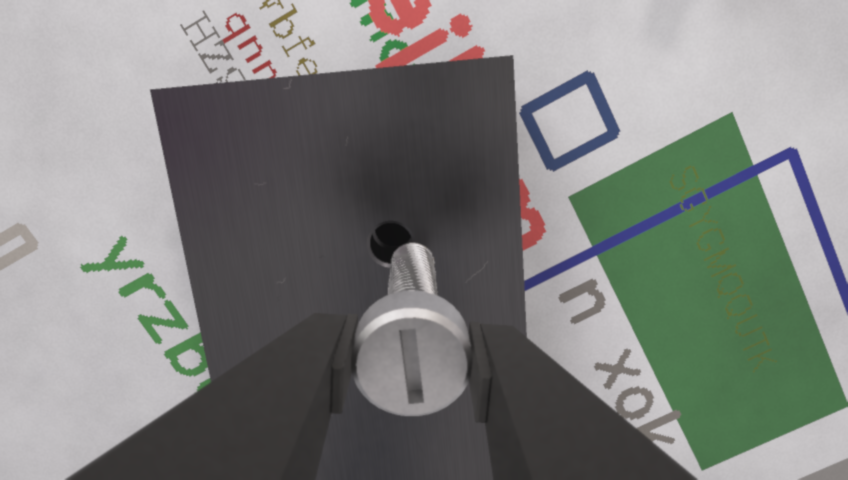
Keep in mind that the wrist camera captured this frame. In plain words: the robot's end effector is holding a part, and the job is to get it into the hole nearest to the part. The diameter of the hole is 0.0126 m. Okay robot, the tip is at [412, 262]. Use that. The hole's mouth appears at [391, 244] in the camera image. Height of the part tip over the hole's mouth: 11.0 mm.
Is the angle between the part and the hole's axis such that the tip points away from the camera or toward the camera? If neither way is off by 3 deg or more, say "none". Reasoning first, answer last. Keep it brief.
Tip at [412, 262]
50 mm back along its center line: [412, 352]
If it were straight, that would be at [408, 342]
The difference has a component of 9.8 px away from the camera
At about 4.74 px/mm, that's 9.8 / 4.74 = 2.1 mm
Its rear end leans asin(2.1 / 50) = 2° that way, so its tip points toward the camera
So: none
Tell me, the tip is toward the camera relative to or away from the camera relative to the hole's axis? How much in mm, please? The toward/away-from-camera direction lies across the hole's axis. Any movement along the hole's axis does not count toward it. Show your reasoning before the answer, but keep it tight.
Tip at [412, 262], hole at [391, 244]
Gap along the axis ≈ 11.0 mm
Pushed straight in, it lands at [413, 251]
Its miss has a component of 4.1 px away from the camera
Scale that way ≈ 3.29 px/mm
Offset = 4.1 / 3.29 = 1.2 mm
So: away, 1.2 mm
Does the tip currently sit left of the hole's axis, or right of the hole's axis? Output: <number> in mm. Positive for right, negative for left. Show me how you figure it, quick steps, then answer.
Tip at [412, 262], hole at [391, 244]
Gap along the axis ≈ 11.0 mm
Pushed straight in, it lands at [413, 251]
Its miss has a component of 22.9 px right
Scale that way ≈ 3.44 px/mm
Offset = 22.9 / 3.44 = 6.7 mm
So: +6.7
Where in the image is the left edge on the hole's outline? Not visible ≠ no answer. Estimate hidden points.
[369, 241]
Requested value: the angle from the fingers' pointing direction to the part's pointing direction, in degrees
3 deg
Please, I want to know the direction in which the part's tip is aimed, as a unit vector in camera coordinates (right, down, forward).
[-0.02, -0.31, 0.95]
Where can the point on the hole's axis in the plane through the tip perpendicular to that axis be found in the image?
[388, 255]
